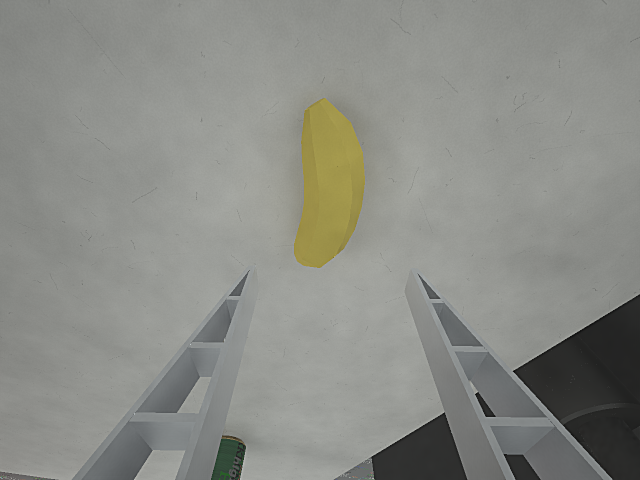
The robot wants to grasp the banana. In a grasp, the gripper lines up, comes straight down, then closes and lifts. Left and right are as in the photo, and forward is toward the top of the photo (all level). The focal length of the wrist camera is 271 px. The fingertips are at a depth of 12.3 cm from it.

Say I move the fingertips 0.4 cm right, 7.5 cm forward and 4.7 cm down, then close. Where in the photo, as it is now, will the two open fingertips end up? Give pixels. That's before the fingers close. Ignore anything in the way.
(265, 79) and (418, 82)

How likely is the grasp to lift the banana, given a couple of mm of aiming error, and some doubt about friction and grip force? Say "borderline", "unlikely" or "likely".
unlikely
